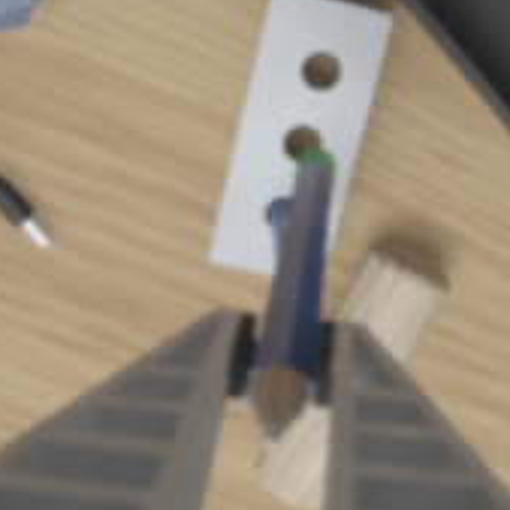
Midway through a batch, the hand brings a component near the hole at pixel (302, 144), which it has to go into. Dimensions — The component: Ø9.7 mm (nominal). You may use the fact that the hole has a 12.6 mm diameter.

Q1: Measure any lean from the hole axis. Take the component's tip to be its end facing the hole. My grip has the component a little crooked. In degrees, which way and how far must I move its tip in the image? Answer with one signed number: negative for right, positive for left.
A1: 6°
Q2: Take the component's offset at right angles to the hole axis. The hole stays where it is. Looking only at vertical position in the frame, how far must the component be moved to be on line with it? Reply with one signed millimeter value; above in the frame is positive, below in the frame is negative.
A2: -11 mm
